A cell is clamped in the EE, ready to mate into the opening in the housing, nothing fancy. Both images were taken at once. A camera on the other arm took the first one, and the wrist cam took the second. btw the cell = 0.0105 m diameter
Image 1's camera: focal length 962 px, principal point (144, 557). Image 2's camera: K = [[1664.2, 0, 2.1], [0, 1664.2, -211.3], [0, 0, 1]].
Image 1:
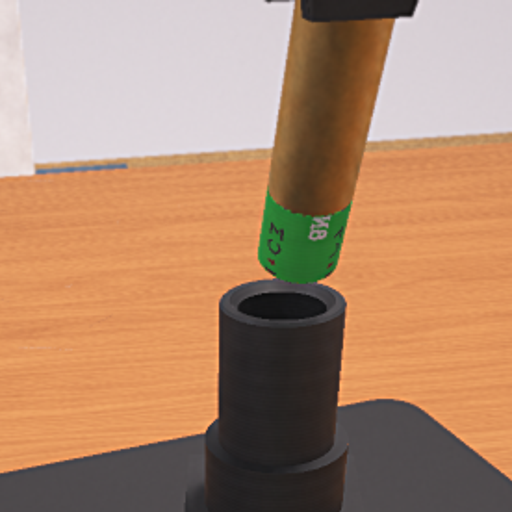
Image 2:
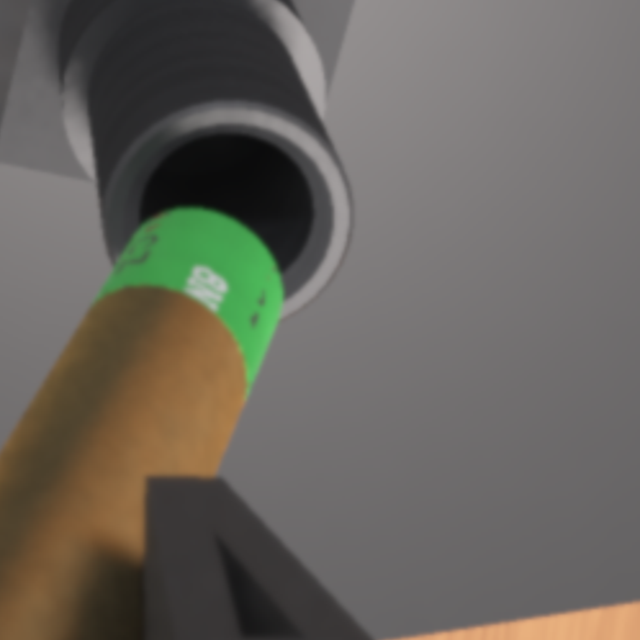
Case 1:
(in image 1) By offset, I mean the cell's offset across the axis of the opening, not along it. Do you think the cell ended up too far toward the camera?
Yes
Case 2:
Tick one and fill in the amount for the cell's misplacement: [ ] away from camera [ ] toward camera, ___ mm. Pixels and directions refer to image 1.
Toward camera, 2 mm
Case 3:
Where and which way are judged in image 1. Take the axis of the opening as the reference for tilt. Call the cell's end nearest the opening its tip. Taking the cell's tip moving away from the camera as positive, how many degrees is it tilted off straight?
20°
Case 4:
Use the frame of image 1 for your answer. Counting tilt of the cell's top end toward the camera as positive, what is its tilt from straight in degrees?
20°
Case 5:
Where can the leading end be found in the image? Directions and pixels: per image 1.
(297, 258)
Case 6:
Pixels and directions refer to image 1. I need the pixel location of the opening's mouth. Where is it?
(282, 299)
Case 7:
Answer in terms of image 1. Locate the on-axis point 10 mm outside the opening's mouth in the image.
(285, 225)
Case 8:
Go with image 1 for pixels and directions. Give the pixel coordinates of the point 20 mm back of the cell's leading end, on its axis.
(324, 114)
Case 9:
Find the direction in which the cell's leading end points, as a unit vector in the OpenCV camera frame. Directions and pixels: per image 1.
[-0.02, 0.55, 0.83]
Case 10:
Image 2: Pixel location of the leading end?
(202, 282)
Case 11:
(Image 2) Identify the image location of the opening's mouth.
(228, 221)
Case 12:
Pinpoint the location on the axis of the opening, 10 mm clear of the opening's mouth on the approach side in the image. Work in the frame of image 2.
(250, 296)
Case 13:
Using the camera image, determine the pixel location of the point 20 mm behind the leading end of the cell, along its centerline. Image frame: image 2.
(112, 459)
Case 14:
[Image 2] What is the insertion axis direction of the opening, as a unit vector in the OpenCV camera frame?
[0.00, -0.21, 0.98]
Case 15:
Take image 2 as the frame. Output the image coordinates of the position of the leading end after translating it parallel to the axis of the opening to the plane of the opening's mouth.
(191, 235)
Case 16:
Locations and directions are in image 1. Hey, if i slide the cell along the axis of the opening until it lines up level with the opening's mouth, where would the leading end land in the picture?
(294, 305)
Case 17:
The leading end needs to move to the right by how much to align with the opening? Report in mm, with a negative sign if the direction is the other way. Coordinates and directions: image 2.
3
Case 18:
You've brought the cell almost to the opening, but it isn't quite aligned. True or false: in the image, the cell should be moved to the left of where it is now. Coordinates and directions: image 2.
False
